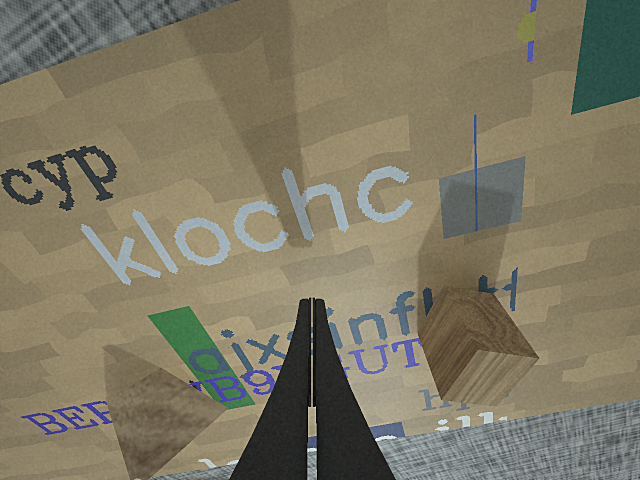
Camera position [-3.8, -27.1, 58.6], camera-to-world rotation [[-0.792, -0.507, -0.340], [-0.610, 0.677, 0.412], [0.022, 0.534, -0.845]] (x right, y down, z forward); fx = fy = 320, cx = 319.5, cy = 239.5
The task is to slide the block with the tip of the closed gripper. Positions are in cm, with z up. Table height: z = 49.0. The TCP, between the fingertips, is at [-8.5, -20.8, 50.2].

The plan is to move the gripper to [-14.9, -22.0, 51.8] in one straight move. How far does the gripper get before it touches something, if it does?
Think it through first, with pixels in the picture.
Path of the gripper's tip: [311, 302] to [473, 389]
Height above the table: 1.2 cm to 2.8 cm
After 4.9 cm, a finger hits the block at [449, 389].
Answer: About 4.9 cm

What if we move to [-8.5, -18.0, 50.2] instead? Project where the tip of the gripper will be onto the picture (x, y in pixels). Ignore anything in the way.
[268, 346]

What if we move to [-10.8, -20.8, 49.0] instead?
[356, 306]

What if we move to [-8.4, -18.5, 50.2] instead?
[271, 338]

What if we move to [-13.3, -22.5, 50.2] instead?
[439, 333]
